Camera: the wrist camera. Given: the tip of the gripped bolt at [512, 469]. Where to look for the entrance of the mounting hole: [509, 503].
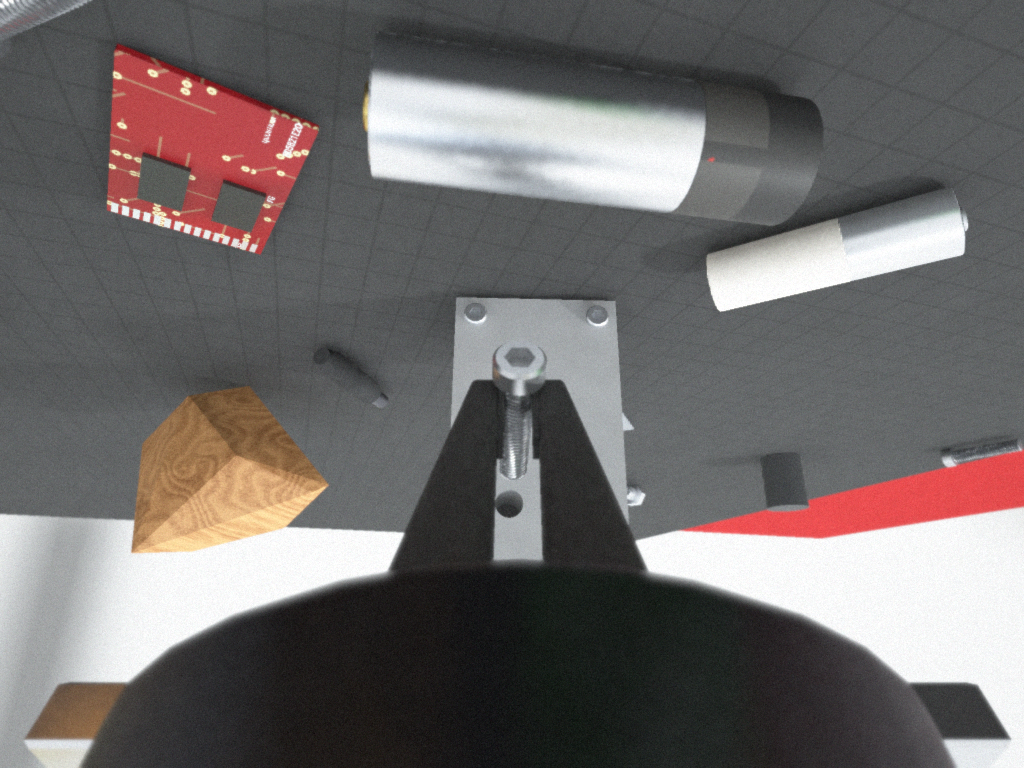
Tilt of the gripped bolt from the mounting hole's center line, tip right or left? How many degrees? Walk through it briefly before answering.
Tip at [512, 469]
30 mm back along its center line: [519, 368]
If it were straight, that would be at [519, 426]
The difference has a component of 0.2 px right
At about 6.0 px/mm, that's 0.2 / 6.0 = 0.0 mm
Its tail end leans asin(0.0 / 30) = 0° that way
=> 0 degrees
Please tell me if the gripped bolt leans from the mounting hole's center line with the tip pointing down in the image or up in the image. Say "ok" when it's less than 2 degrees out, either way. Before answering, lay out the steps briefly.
Tip at [512, 469]
30 mm back along its center line: [519, 368]
If it were straight, that would be at [519, 426]
The difference has a component of 62.1 px up in the image
At about 5.65 px/mm, that's 62.1 / 5.65 = 11.0 mm
Its tail end leans asin(11.0 / 30) = 22° that way, so its tip points down in the image
=> Down
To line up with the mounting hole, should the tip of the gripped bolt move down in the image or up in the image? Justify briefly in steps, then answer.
Tip at [512, 469], mounting hole at [509, 503]
Gap along the axis ≈ 25.4 mm
Pushed straight in, it lands at [509, 493]
Its miss has a component of 10.1 px up in the image
Scale that way ≈ 4.09 px/mm
Offset = 10.1 / 4.09 = 2.5 mm
=> Down
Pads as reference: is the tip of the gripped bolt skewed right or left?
Left
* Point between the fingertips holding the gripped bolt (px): [518, 387]
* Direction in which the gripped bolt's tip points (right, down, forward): [-0.04, 0.68, 0.74]
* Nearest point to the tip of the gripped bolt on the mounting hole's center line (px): [513, 481]
